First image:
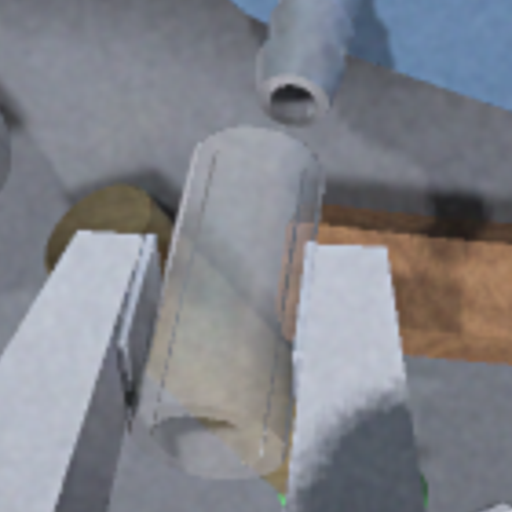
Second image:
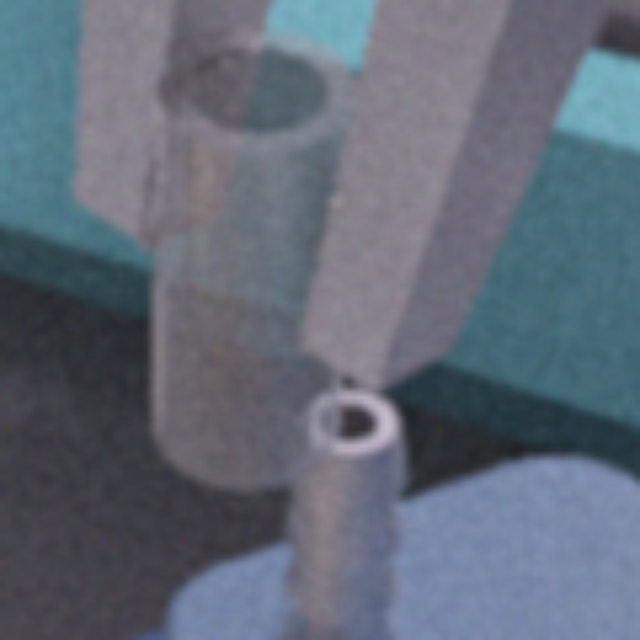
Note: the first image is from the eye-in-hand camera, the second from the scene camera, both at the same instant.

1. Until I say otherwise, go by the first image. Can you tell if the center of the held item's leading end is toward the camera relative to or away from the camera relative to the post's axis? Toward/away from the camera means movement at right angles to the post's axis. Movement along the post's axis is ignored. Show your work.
The first image: leading end at [258, 169], post at [293, 101]
The second image: leading end at [245, 428], post at [349, 422]
Let g be the gap along the axis, d the offset away from the first image's camera, and s the offset to the right in the first image
s ≈ -1.6 mm
In the first image it looks 7.6 mm out along the axis: 0.71 g + 0.71 d + 0.01 s = 7.6
In the second image it looks -0.8 mm out along the axis: 0.75 g - 0.41 d - 0.51 s = -0.8
Solving: g = 2.4 mm, d = 8.3 mm
Final answer: away
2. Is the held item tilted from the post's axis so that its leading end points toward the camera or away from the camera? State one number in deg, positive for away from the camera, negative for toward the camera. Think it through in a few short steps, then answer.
If it were straight, the held item would be seen about 48° from end-on
It's seen about 50° from end-on
Its rear end leans 50 - 48 = 2° away from the camera, so its leading end points toward the camera
Final answer: -2
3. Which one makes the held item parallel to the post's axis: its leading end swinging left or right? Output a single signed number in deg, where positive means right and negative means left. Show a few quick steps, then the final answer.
Leading end at [258, 169]
30 mm back along its center line: [209, 428]
If it were straight, that would be at [193, 420]
The difference has a component of 17.8 px right
At about 12.07 px/mm, that's 17.8 / 12.07 = 1.5 mm
Its rear end leans asin(1.5 / 30) = 3° that way, so its leading end points left
Final answer: 3
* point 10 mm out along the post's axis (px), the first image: [274, 176]
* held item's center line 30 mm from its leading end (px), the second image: [257, 107]
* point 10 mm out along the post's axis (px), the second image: [354, 318]
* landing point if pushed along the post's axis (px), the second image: [245, 452]
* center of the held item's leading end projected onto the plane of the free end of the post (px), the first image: [262, 152]
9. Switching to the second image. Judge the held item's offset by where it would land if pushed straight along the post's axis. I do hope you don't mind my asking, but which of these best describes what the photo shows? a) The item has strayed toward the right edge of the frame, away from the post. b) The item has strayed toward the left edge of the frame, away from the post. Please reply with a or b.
b
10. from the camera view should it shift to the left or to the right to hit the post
to the right
